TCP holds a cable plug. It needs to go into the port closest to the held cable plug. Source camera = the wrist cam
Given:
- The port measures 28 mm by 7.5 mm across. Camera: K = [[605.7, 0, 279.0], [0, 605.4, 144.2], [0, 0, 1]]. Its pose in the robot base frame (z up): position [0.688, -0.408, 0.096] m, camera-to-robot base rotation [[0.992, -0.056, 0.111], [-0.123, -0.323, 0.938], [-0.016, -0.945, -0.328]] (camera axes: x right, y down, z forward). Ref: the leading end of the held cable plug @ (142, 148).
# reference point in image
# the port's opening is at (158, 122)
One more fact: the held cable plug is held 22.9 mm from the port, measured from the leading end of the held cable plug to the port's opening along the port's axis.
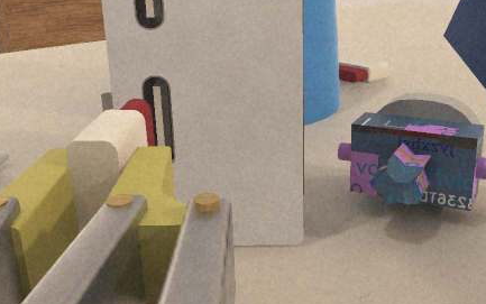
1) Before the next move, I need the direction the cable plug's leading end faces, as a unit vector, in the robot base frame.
[0.20, 0.98, 0.04]

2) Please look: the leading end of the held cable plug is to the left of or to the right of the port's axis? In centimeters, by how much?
0.00 cm

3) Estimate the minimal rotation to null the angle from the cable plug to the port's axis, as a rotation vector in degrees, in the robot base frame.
[-2, 0, 4]

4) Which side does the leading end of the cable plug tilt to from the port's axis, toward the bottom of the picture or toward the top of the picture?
Up

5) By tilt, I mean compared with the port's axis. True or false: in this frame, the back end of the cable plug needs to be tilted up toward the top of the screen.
True

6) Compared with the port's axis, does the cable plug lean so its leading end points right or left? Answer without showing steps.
Right

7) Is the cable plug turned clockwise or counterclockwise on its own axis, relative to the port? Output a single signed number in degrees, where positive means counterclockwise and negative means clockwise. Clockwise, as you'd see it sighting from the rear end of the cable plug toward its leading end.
0
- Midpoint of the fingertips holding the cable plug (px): (114, 179)
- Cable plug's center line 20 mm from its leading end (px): (118, 179)
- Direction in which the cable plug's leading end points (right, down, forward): [0.07, -0.36, 0.93]
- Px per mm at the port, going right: 3.3
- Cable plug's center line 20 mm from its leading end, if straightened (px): (123, 176)
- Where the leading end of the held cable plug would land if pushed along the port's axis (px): (158, 122)
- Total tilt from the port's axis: 5 deg
